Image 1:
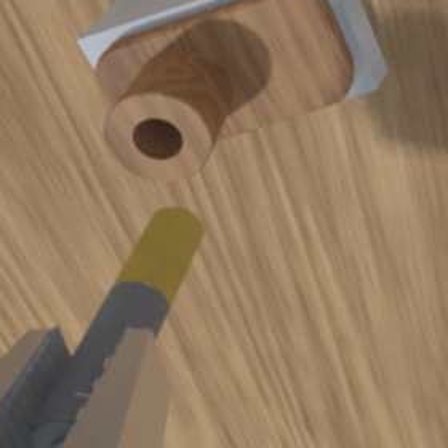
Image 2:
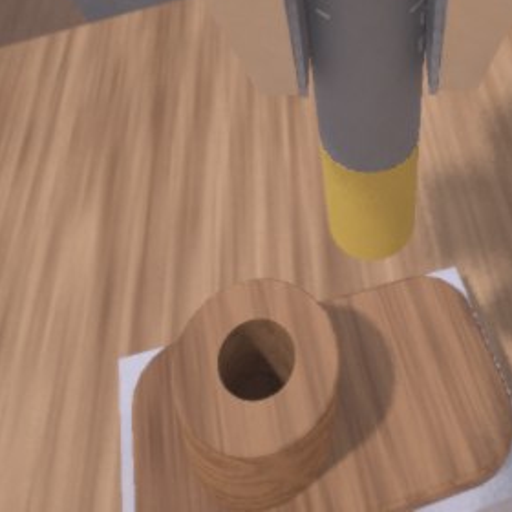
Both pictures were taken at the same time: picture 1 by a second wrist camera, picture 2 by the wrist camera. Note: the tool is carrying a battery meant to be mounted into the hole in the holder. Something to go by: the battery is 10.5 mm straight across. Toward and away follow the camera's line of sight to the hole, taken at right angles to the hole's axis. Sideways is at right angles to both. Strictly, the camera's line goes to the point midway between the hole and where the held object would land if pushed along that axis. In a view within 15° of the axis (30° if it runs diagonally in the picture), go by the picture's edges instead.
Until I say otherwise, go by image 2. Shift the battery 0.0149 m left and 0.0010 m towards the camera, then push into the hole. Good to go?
Not yet. Swing the battery's tail end 5 degrees right and 4 degrees away from the camera, pivoting on its tip. Then make that move, and guide it straight in.
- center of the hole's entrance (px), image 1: [158, 139]
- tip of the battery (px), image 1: [178, 225]
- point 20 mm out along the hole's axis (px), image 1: [129, 188]
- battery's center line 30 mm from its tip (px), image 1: [110, 357]
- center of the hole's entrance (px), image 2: [256, 358]
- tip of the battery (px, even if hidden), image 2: [371, 219]
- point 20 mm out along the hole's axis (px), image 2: [252, 291]
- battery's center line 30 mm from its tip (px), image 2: [367, 57]
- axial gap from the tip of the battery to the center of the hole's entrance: 0.0357 m
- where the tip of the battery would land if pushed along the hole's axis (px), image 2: [354, 350]
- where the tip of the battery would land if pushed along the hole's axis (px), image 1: [219, 131]
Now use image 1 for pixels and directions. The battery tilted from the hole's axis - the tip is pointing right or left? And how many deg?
right, 2 degrees
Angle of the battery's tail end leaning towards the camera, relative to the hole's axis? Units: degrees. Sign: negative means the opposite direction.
-6
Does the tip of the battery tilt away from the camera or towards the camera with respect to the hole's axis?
towards
